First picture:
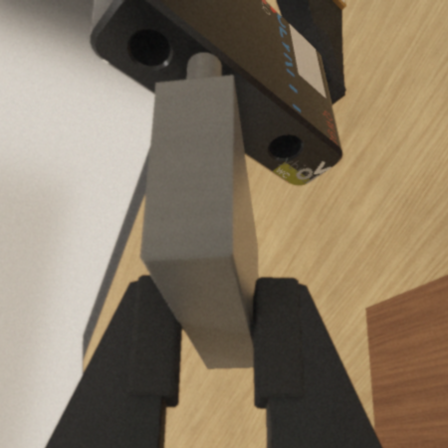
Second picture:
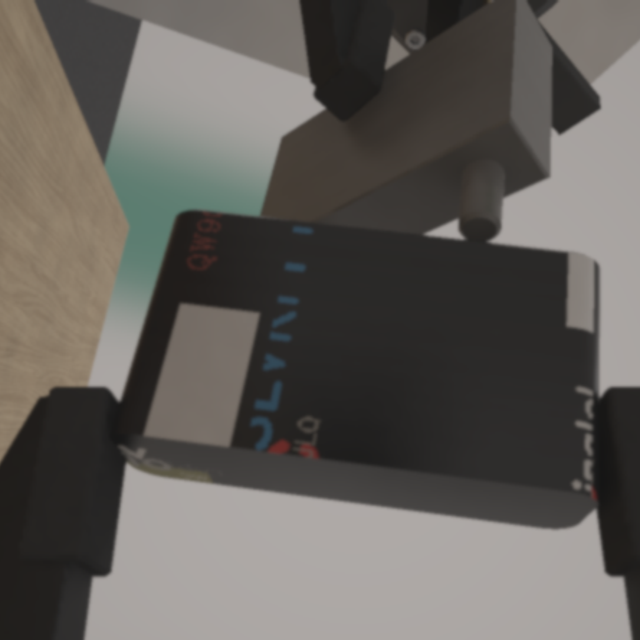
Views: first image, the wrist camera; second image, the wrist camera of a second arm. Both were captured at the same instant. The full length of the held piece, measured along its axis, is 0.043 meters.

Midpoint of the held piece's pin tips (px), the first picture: (219, 137)
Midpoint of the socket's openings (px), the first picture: (225, 105)
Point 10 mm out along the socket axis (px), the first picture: (228, 141)
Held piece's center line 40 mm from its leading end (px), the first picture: (216, 312)
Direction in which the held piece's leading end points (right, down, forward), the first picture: [0.01, -0.91, 0.41]
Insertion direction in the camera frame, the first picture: [-0.06, -0.88, 0.47]
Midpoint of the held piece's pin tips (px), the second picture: (375, 275)
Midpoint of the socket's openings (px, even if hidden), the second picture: (400, 262)
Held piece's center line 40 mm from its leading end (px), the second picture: (403, 105)
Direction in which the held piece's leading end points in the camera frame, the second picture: [-0.14, 0.87, -0.47]
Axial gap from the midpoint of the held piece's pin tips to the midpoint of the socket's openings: 2 mm
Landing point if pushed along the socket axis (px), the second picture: (374, 283)
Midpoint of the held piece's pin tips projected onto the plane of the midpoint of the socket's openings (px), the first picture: (219, 131)
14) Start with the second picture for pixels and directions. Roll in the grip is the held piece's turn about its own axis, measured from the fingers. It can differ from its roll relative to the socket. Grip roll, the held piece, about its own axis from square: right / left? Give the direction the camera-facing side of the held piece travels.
Right
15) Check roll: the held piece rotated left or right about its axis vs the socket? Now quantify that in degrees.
Left, 39.5 deg
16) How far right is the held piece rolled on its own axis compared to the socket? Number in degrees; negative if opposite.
-39.5
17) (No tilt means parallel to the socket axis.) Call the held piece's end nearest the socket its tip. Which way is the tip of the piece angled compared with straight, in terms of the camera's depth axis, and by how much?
Toward the camera, 5.6°
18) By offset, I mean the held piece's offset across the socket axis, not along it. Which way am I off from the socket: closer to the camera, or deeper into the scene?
Deeper into the scene.
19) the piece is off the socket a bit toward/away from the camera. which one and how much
away, 6 mm
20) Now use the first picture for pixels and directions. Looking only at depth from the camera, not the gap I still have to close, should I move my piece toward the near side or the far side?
Toward the near side.
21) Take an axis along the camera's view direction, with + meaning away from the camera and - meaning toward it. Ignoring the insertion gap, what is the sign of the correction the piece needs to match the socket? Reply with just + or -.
-
